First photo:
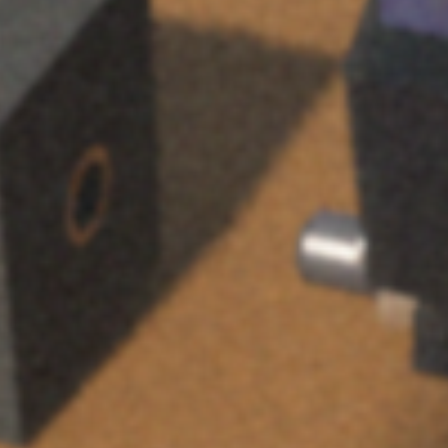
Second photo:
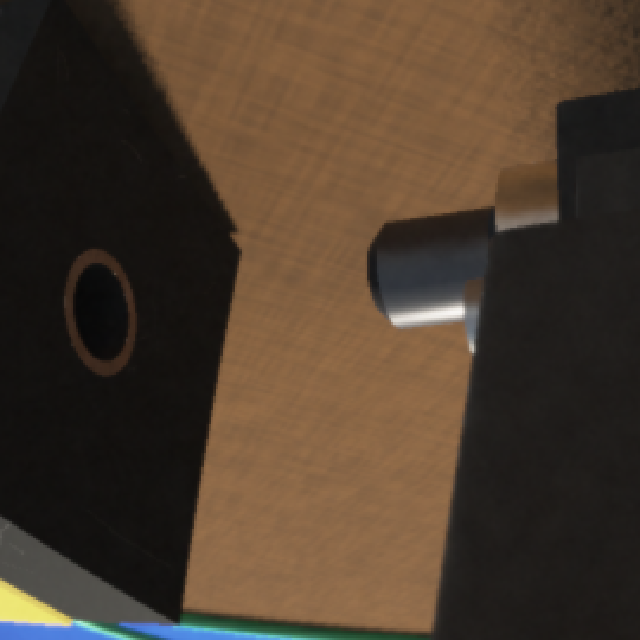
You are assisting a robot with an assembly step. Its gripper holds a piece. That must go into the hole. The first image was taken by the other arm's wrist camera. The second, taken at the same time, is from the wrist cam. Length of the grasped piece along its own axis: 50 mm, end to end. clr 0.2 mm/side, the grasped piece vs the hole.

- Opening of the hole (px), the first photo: (88, 195)
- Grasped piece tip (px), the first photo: (304, 243)
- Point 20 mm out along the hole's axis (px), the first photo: (217, 224)
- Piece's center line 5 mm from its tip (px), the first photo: (338, 251)
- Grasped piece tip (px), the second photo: (380, 277)
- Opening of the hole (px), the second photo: (101, 312)
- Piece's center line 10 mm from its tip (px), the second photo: (478, 264)
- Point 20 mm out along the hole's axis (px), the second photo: (261, 292)
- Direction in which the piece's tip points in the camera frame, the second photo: [-0.97, 0.15, 0.18]
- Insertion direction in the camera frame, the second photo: [-0.97, 0.15, 0.18]
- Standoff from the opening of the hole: 33.1 mm
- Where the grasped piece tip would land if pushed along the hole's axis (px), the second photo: (101, 312)
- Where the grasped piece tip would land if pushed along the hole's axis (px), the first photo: (88, 195)
